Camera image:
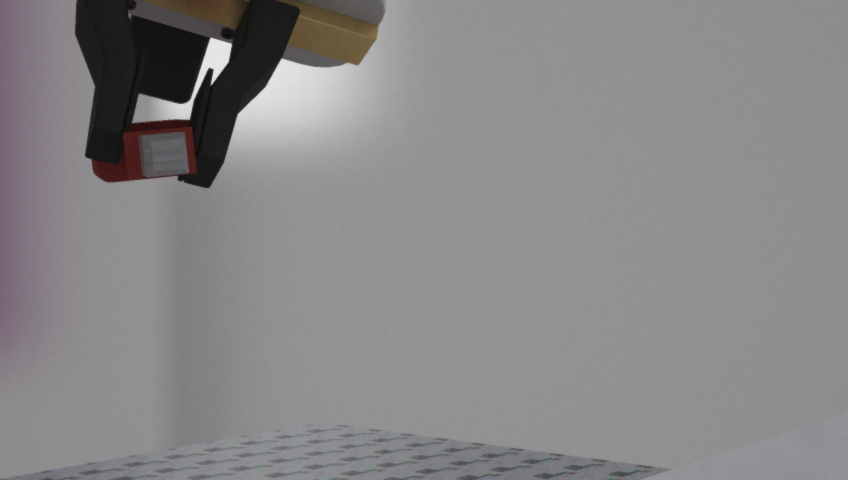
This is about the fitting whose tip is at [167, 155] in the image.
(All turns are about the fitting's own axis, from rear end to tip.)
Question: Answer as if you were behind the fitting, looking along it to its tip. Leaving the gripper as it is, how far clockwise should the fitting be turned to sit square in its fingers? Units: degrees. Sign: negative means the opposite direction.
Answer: -20

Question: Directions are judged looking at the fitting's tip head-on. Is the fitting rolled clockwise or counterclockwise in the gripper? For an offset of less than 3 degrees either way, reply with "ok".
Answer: Counterclockwise

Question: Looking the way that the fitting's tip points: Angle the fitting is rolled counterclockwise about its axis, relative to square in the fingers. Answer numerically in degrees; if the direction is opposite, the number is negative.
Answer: -20

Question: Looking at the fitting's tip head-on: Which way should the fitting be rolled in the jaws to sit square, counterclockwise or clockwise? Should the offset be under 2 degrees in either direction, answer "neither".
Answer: Clockwise
